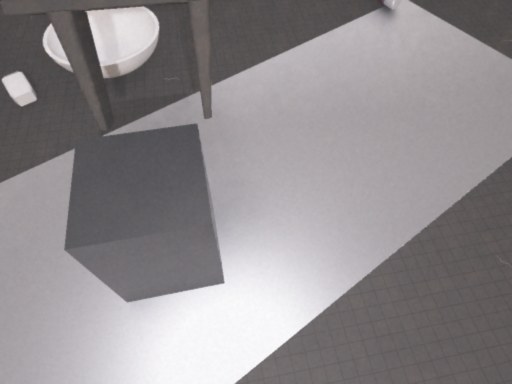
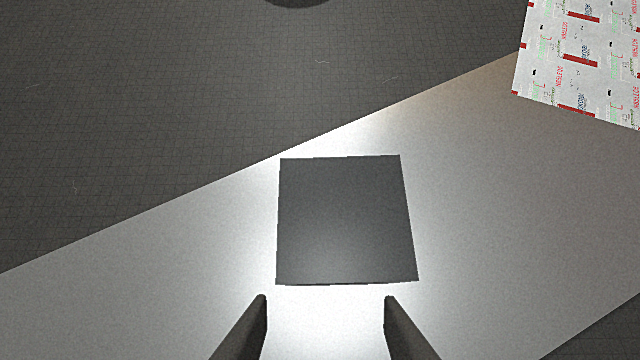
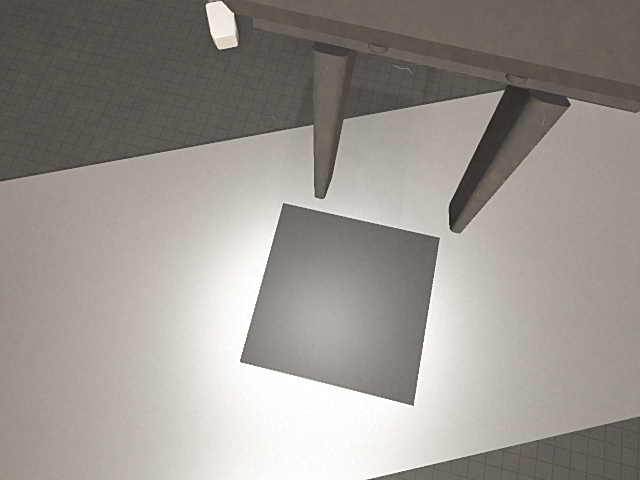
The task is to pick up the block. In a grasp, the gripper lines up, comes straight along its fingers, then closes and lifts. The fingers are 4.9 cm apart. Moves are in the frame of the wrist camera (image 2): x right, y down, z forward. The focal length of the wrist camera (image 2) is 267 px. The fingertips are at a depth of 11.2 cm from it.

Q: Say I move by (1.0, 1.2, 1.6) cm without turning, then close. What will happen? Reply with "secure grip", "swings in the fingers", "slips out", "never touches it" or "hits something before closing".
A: never touches it

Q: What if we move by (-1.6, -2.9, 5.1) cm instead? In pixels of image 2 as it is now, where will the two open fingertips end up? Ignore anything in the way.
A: (257, 224) and (337, 225)

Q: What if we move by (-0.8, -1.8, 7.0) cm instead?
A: (275, 235) and (346, 235)

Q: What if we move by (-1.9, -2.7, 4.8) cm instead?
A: (252, 228) and (333, 228)

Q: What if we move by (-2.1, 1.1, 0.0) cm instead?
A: (218, 338) and (334, 339)

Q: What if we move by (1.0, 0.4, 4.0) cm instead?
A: (297, 285) and (383, 286)

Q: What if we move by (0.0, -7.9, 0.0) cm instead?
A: (267, 126) and (383, 126)

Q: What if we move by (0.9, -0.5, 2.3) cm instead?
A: (292, 280) and (389, 280)

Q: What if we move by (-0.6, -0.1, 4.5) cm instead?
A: (272, 273) and (355, 273)
